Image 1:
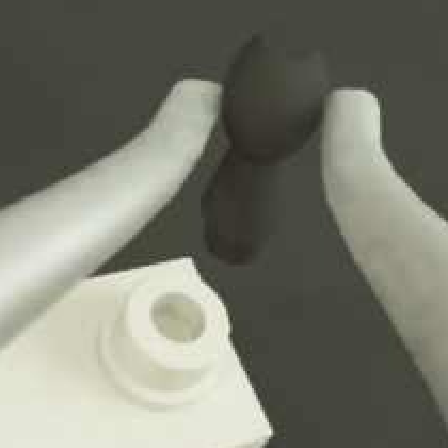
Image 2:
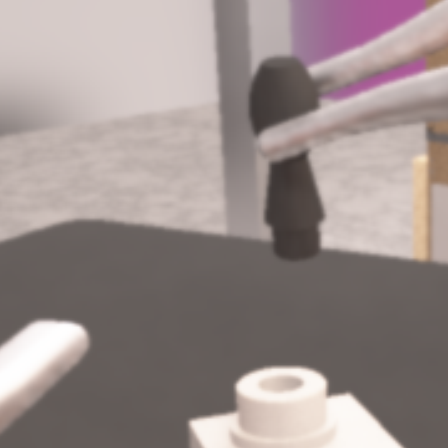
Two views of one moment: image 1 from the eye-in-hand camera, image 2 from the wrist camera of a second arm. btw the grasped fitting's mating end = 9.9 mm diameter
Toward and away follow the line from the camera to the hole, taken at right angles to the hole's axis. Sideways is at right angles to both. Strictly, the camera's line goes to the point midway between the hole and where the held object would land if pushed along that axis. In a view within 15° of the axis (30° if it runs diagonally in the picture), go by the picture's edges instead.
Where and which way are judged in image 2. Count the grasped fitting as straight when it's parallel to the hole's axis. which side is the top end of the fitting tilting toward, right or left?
left
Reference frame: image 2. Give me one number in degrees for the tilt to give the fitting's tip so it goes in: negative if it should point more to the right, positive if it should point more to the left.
+3°
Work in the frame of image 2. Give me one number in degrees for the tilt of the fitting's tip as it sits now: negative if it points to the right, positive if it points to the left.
-3°
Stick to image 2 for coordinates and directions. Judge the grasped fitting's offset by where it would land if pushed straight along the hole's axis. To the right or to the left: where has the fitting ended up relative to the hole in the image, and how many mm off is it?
To the right, 4.6 mm
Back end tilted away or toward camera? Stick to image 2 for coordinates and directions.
toward
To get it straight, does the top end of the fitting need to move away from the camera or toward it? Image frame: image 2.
Away
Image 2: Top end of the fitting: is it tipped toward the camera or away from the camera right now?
toward
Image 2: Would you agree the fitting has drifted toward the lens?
Yes
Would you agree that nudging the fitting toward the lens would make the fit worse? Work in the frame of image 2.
Yes
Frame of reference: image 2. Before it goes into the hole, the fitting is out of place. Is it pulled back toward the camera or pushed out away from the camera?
Pulled back
